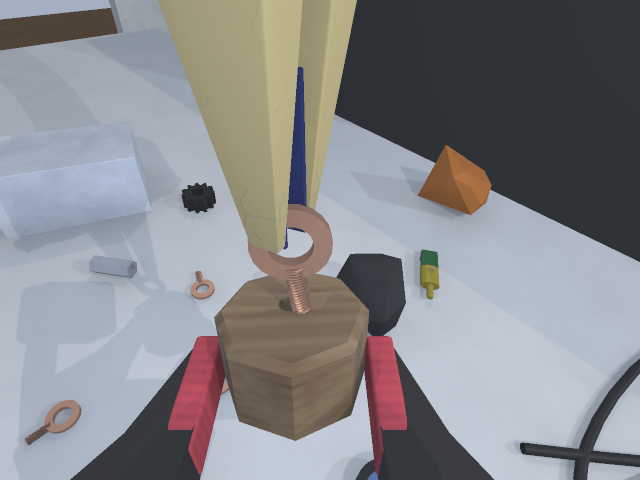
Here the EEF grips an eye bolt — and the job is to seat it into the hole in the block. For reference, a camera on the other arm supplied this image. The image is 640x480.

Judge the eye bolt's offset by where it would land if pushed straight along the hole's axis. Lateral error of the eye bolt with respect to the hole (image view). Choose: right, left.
Right
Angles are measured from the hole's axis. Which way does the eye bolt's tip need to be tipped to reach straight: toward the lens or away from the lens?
Toward the lens, by 4°.
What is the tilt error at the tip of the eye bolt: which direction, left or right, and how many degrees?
Right, 5°
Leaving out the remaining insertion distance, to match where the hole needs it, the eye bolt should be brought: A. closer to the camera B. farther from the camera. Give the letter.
B
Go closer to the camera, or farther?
Farther.
